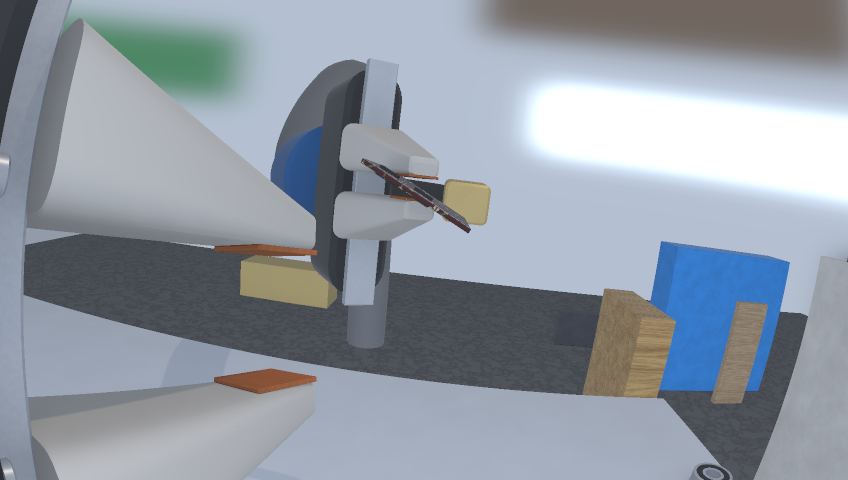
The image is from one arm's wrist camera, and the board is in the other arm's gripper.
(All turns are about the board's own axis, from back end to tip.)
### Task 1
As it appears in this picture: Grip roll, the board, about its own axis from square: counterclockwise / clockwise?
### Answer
clockwise
